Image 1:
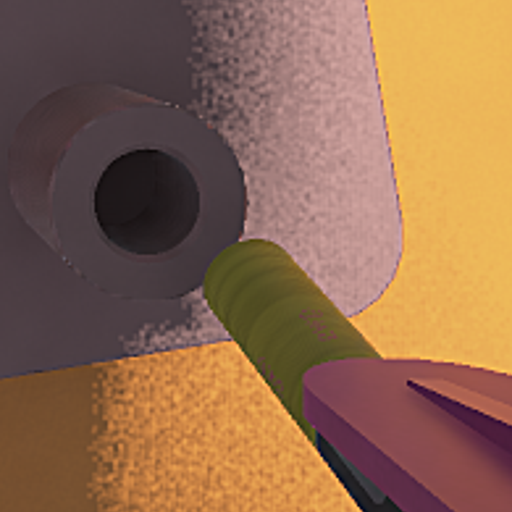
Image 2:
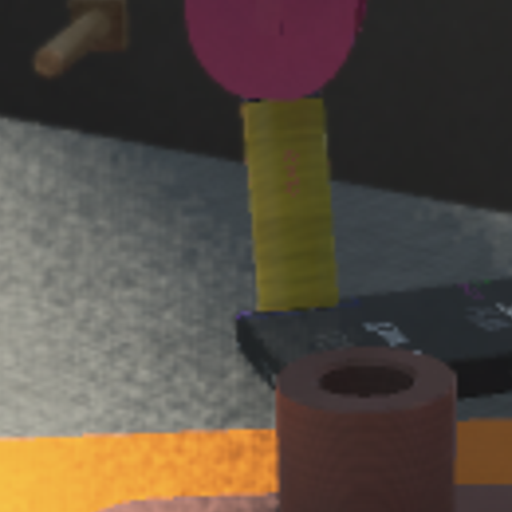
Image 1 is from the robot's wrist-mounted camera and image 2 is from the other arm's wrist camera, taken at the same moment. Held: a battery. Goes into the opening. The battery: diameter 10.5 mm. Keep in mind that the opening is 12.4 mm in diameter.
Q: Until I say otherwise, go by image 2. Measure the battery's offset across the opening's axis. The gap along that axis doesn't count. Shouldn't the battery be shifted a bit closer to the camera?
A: Yes

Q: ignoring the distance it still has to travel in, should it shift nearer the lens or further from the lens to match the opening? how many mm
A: nearer the lens, 8.3 mm

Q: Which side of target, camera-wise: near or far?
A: Far.

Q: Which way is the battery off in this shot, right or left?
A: It's off to the left.

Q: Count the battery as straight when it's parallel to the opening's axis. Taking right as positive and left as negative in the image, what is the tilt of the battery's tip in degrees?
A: 3°

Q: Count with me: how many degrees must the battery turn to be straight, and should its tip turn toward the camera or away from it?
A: 18 degrees, away from the camera.

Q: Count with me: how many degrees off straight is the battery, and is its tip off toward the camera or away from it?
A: 18 degrees, toward the camera.

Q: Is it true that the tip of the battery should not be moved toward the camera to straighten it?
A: Yes
